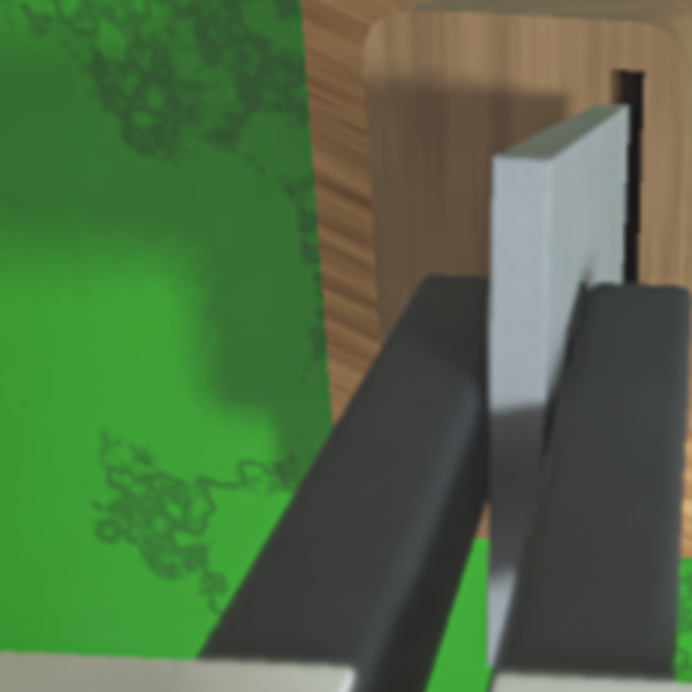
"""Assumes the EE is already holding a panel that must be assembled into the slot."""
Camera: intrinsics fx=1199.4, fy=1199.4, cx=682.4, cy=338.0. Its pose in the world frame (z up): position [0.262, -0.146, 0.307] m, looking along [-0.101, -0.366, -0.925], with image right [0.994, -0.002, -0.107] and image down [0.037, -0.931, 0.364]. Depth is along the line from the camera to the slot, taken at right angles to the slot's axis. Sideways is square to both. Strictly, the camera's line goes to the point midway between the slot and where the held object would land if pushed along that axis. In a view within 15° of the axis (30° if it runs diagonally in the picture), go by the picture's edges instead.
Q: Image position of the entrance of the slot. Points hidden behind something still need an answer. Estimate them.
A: x=624, y=207
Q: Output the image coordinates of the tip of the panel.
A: x=607, y=249
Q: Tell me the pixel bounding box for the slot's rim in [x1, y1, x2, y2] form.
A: [604, 68, 645, 335]
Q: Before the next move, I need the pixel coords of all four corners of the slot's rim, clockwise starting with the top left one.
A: x=609, y=68, x=645, y=70, x=637, y=335, x=604, y=332
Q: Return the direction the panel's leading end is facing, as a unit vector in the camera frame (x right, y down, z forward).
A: [0.02, -0.24, 0.97]
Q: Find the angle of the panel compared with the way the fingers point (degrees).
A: 11°
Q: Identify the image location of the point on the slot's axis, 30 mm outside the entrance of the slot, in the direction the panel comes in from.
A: x=595, y=255
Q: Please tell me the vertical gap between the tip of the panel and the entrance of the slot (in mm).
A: 17.7 mm
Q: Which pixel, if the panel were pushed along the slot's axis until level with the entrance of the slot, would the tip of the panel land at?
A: x=623, y=221
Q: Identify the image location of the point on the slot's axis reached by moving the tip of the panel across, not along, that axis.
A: x=608, y=234
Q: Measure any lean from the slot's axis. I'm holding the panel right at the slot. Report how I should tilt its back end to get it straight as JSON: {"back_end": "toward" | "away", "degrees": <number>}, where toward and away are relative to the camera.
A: {"back_end": "away", "degrees": 9}
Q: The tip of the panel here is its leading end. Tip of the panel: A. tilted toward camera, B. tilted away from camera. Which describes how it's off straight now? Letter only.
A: B
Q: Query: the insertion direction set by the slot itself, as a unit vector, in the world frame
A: [0.00, 0.00, -1.00]
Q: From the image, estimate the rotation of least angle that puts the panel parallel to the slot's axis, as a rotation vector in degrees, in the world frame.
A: [8, -5, 0]
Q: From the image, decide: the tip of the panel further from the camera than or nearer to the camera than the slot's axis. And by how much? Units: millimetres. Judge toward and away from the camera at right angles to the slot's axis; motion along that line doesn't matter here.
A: further, 2.5 mm
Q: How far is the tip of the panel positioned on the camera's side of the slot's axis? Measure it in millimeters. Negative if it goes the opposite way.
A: -2.5
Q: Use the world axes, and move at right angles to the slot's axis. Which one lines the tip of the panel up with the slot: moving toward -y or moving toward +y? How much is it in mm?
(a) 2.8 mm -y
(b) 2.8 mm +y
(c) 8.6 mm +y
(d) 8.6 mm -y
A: b
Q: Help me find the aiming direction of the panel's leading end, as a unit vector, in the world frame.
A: [-0.08, -0.13, -0.99]
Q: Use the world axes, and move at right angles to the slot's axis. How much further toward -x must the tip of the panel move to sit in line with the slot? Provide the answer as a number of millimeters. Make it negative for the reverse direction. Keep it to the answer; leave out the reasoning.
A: -0.1
